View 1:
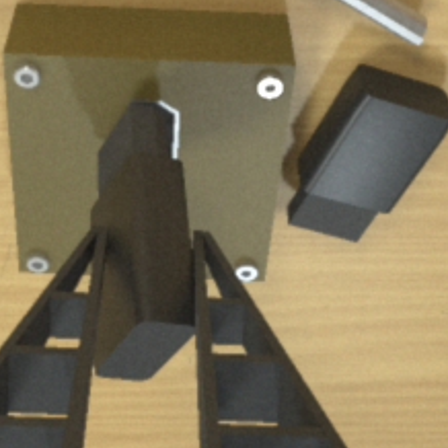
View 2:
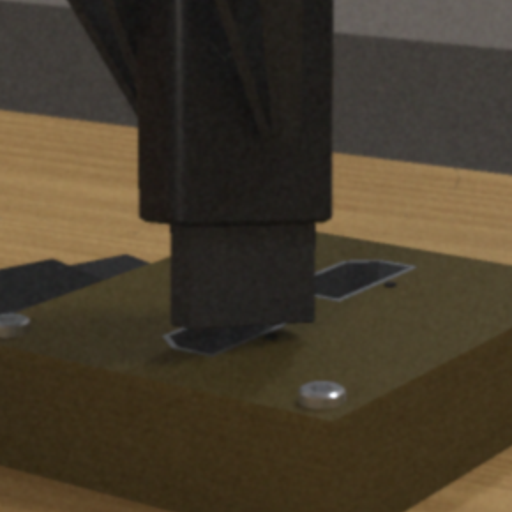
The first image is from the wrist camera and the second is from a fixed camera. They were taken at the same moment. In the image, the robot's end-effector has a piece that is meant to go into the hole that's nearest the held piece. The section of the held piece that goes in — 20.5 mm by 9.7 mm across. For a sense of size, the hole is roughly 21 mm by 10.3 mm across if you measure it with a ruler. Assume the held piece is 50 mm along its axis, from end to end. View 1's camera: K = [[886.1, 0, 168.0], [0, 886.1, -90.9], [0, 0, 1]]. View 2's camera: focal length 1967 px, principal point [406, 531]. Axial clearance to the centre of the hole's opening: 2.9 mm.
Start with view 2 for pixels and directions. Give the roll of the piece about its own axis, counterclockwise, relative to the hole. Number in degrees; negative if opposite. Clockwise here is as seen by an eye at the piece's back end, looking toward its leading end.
-22

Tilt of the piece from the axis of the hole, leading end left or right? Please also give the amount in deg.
left, 2°

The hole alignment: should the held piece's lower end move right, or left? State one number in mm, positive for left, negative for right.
1

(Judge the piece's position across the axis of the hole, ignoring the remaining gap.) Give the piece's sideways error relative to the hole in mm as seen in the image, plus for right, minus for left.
+1 mm

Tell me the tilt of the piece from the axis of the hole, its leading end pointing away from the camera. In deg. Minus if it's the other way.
-12

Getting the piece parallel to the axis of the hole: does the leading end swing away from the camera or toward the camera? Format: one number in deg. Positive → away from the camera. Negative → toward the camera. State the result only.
12

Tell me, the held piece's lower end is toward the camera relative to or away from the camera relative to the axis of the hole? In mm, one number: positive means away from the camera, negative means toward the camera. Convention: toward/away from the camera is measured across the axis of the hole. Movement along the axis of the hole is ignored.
-6

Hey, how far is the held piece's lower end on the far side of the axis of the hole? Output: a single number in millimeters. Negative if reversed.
-6
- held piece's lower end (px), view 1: [132, 131]
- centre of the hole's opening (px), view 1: [153, 135]
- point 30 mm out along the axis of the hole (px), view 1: [148, 239]
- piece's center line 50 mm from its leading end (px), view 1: [144, 351]
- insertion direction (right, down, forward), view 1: [0.02, -0.51, 0.86]
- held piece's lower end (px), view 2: [236, 323]
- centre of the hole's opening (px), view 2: [227, 329]
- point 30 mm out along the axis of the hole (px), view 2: [220, 125]
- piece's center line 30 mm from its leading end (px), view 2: [236, 109]
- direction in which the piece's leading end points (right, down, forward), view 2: [-0.02, 0.98, 0.21]
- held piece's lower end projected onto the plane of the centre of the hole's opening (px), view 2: [237, 342]
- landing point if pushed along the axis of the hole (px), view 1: [133, 122]

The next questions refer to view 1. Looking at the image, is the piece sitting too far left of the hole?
Yes

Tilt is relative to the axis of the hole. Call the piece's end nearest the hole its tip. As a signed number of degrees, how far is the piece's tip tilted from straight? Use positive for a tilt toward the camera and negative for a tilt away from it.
+10°
